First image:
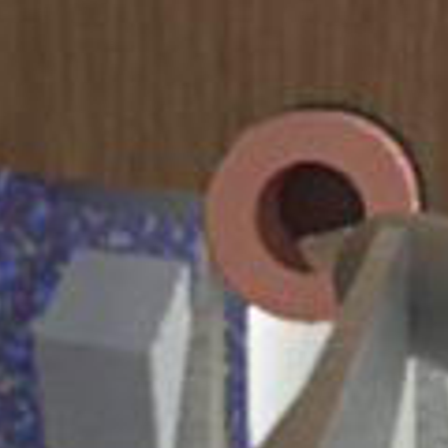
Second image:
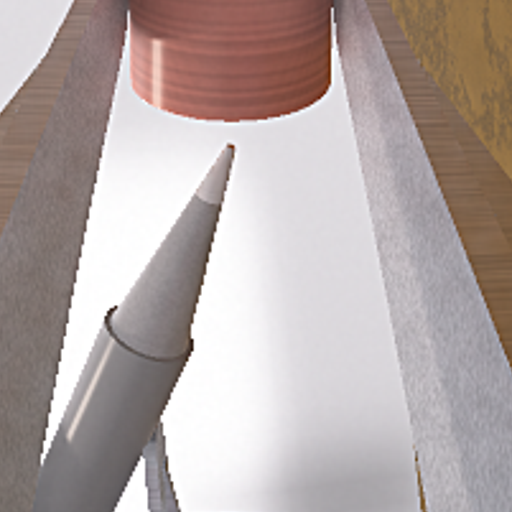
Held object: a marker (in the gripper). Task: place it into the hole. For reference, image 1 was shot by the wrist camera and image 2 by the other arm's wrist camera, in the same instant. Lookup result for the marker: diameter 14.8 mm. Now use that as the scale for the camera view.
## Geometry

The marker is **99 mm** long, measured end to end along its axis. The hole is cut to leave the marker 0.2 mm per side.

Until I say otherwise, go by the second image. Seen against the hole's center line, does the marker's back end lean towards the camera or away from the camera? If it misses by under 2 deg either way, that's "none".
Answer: none
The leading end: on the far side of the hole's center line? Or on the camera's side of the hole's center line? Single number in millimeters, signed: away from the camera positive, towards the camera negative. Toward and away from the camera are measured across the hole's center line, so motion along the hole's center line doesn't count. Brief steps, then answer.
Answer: Leading end at [231, 146], hole at [230, 81]
Gap along the axis ≈ 8.9 mm
Pushed straight in, it lands at [231, 89]
Its miss has a component of 8.1 px towards the camera
Scale that way ≈ 2.71 px/mm
Offset = 8.1 / 2.71 = 3.0 mm
Final answer: -3.0
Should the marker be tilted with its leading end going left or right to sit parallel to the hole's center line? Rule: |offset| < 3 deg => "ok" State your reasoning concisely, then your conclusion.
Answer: Leading end at [231, 146]
50 mm back along its center line: [119, 399]
If it were straight, that would be at [230, 413]
The difference has a component of 111.0 px left
At about 6.19 px/mm, that's 111.0 / 6.19 = 17.9 mm
Its back end leans asin(17.9 / 50) = 21° that way, so its leading end points right
Final answer: Left
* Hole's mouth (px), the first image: [309, 217]
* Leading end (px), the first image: [303, 245]
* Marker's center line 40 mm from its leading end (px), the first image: [414, 282]
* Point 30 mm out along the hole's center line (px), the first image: [291, 233]
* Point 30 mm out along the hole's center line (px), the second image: [230, 258]
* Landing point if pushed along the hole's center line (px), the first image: [308, 240]
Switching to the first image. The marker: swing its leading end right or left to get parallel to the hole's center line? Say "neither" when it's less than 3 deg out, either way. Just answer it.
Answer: Right
